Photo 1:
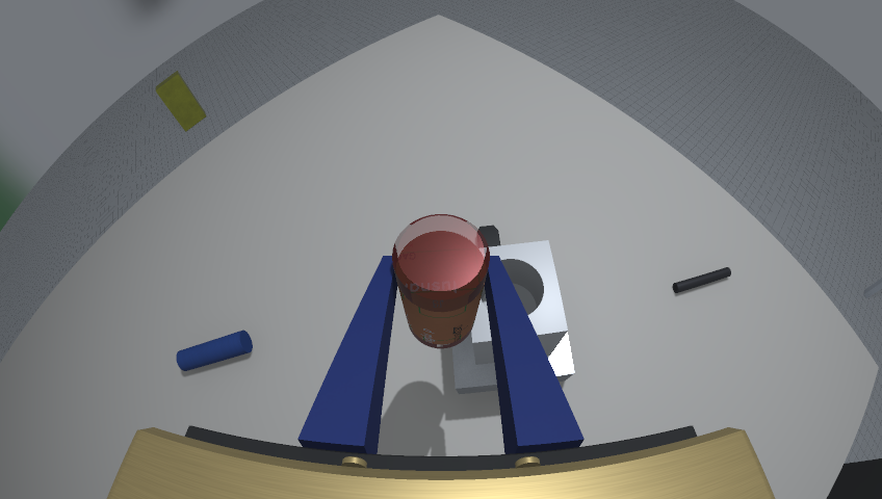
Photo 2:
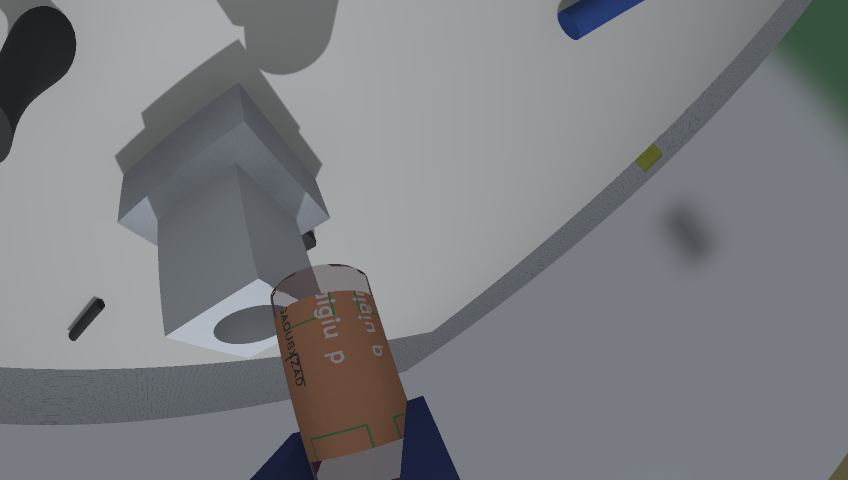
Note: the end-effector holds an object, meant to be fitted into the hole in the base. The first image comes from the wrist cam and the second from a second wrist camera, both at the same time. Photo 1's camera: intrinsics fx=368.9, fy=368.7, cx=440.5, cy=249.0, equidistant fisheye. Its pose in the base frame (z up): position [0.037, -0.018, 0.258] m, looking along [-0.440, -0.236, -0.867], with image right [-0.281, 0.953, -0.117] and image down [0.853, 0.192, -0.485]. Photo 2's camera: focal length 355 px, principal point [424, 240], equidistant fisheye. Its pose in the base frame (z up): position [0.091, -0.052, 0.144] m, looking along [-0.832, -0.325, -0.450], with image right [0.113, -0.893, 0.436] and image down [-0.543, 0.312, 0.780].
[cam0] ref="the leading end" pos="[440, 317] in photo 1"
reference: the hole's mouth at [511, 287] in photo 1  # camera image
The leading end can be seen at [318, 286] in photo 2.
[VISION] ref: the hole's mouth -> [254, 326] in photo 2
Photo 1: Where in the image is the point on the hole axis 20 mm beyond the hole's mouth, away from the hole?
[513, 270]

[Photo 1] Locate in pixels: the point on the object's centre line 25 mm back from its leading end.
[440, 298]

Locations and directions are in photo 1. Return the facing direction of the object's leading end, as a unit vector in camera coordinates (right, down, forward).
[0.00, 0.49, 0.87]

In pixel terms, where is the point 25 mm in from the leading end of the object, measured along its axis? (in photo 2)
[337, 360]

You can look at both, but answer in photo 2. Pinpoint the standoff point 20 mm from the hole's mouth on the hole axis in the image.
[268, 374]

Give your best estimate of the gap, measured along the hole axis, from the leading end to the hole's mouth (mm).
6

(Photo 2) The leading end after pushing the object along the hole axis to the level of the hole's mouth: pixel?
[313, 271]

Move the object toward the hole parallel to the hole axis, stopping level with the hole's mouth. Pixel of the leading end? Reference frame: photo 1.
[442, 321]

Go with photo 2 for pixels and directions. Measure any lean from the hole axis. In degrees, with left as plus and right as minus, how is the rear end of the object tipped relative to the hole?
+6.0°

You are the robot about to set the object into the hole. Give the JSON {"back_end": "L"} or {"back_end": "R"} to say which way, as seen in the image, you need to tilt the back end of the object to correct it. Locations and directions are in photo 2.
{"back_end": "R"}

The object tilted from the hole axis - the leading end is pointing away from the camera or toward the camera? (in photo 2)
toward

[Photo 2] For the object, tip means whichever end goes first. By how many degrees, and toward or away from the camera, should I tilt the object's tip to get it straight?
3.0 degrees, away from the camera.

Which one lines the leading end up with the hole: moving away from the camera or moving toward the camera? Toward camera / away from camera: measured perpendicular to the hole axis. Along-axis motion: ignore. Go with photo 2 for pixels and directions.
away

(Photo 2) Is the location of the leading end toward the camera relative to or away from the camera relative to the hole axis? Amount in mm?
29 mm toward
